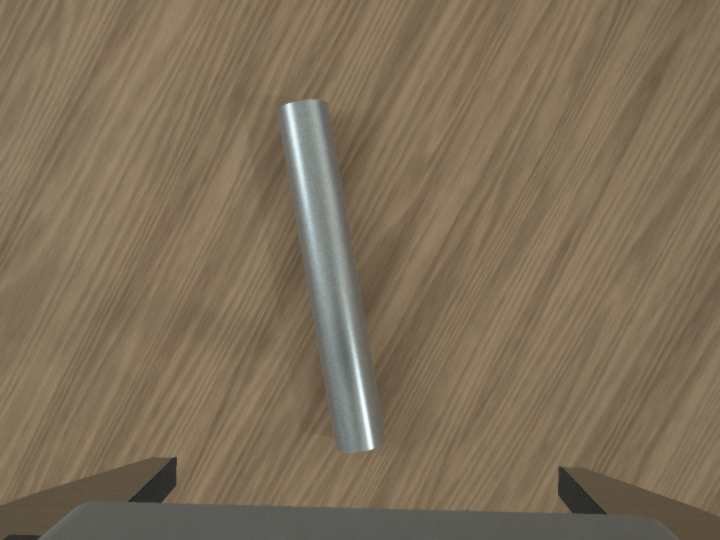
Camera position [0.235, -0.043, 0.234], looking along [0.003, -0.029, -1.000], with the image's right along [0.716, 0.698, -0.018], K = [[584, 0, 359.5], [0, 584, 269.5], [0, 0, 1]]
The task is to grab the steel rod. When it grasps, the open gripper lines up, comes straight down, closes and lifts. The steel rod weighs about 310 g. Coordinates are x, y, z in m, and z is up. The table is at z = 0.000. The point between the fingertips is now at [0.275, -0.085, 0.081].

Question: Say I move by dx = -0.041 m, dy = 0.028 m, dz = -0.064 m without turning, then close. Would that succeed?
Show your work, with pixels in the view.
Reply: Open fingertips: [205, 279] and [475, 284]
Their height above the table: 0.016 m
Way in: clear.
The fingers overlap it by 0.003 m from their tips.
They meet a corner or a slope.
That's too steep for friction to hold.
Answer: No

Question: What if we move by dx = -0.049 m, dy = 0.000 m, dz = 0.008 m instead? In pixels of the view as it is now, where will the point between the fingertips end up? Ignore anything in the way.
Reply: [226, 352]

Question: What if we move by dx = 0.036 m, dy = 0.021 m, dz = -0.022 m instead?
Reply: [499, 482]

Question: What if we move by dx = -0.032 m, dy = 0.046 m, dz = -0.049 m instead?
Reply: [392, 264]
